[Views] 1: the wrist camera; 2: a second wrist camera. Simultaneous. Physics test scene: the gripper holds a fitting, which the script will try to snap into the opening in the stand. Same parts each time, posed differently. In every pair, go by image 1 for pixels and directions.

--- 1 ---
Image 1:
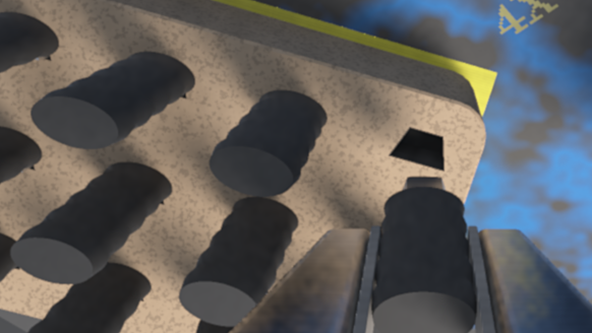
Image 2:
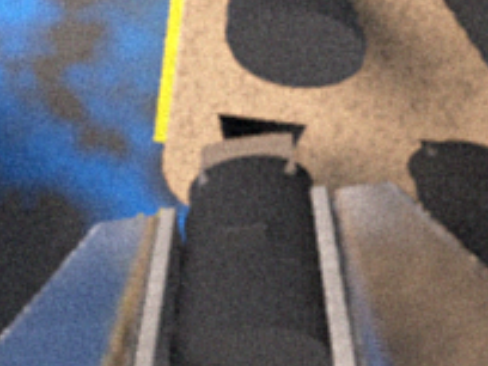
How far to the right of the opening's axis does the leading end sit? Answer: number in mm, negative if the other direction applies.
+0.6
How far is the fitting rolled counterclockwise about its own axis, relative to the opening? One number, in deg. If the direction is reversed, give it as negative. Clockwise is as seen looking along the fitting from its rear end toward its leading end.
+16
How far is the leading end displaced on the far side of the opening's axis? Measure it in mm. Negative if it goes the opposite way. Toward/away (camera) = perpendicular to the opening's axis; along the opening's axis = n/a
+4.0
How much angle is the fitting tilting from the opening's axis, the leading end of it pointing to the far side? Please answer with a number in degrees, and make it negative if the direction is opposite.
0
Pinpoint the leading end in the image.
(424, 186)
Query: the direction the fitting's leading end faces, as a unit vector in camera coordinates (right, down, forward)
[0.00, -0.26, 0.97]

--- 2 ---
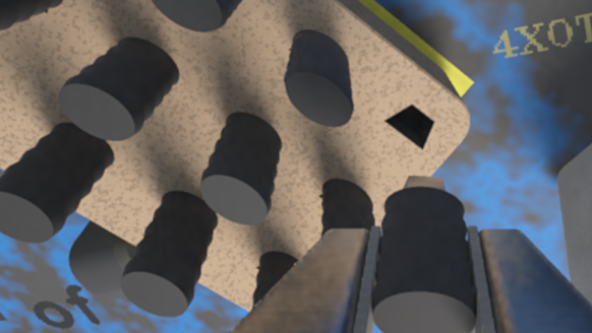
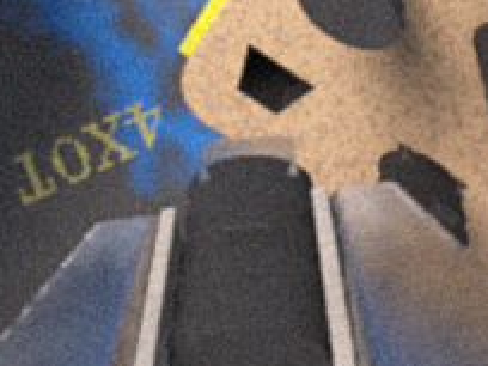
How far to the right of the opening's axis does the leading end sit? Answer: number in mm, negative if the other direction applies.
-2.1
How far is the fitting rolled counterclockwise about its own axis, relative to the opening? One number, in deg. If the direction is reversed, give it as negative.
+36
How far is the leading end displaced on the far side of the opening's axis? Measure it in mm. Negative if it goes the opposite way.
+0.7
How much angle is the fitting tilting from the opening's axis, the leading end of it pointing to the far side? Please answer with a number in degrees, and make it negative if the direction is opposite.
+5
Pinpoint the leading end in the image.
(424, 186)
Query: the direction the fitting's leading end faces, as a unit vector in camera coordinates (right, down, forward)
[0.00, -0.26, 0.97]

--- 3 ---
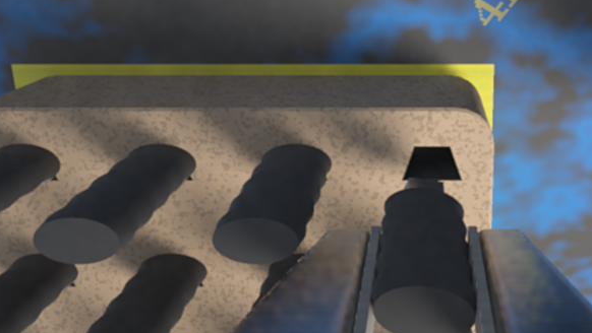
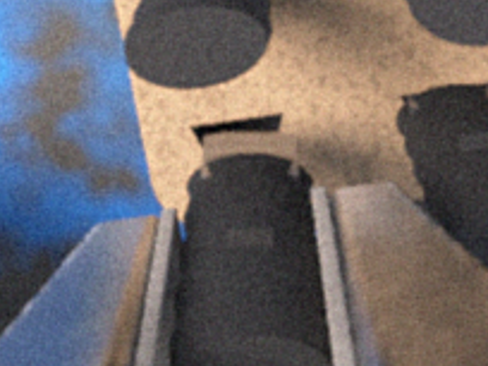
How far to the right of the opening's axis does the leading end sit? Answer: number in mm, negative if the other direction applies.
-1.7
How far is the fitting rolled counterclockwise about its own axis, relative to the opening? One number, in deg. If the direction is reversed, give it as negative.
-8
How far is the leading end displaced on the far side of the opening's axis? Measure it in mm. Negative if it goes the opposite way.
+2.6
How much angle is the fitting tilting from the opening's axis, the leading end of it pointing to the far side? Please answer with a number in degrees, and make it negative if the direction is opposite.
+2
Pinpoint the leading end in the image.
(424, 189)
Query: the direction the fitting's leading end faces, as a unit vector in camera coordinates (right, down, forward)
[0.00, -0.23, 0.97]

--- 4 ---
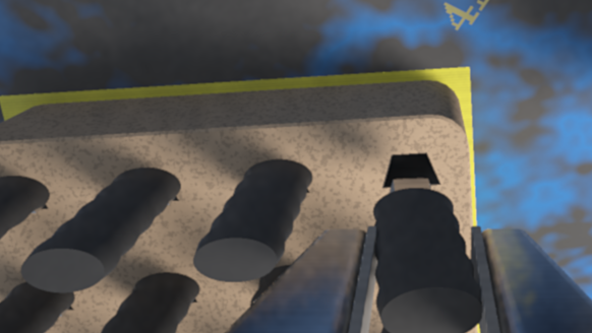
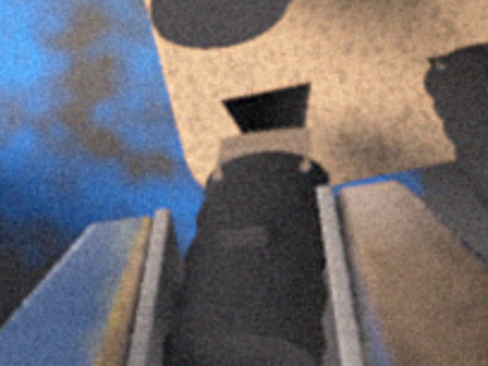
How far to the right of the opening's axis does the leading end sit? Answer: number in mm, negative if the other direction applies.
0.0
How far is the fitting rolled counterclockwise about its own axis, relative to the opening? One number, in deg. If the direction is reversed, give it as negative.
-4
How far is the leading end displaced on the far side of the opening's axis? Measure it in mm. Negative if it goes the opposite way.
-0.1
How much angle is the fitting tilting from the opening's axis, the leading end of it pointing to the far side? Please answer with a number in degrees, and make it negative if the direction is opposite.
+2
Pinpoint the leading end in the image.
(409, 188)
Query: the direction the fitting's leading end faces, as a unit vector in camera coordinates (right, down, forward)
[-0.09, -0.24, 0.97]

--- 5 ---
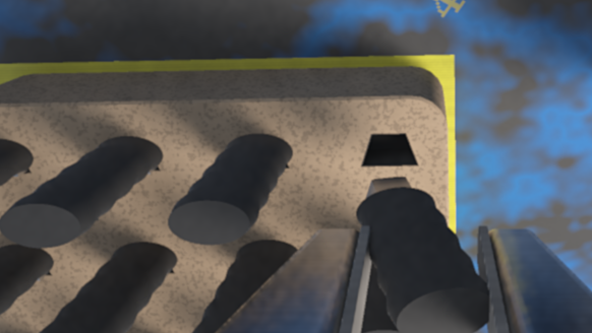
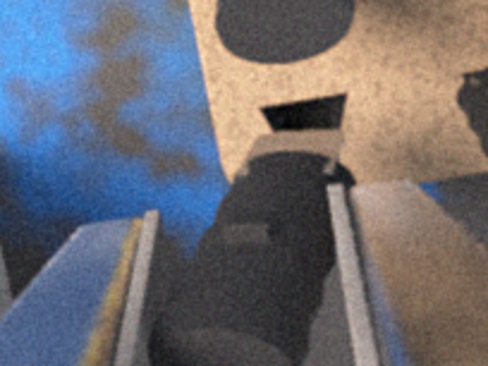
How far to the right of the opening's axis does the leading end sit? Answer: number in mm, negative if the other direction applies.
+0.5
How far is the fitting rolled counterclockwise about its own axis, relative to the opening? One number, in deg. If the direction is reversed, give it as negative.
-1
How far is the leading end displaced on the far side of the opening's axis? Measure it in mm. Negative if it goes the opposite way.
+2.8
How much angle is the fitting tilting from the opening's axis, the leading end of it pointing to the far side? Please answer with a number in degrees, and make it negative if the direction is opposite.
+2
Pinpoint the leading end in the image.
(385, 187)
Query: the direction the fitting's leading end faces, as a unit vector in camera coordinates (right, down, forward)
[-0.25, -0.25, 0.94]
